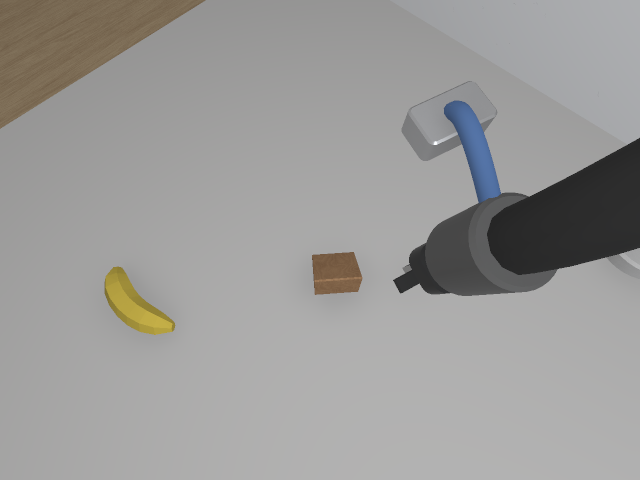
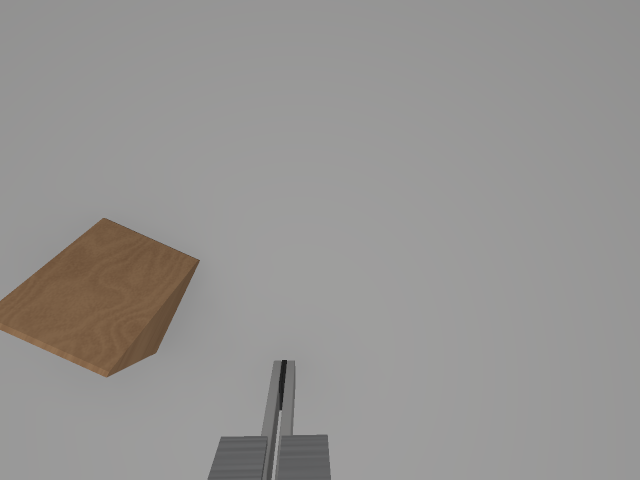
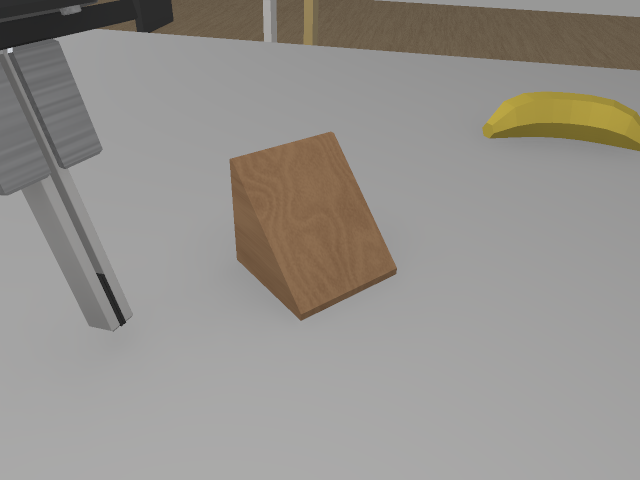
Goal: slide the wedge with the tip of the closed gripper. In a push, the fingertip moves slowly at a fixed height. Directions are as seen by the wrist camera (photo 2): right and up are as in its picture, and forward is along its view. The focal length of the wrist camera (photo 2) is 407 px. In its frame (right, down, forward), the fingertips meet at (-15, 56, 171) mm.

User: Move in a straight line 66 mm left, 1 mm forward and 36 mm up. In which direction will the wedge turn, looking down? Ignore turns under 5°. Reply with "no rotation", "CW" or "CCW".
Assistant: CCW

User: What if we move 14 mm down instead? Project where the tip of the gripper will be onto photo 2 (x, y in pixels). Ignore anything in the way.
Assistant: (284, 405)

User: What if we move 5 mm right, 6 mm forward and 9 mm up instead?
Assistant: (297, 347)

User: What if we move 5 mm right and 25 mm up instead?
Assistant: (297, 312)
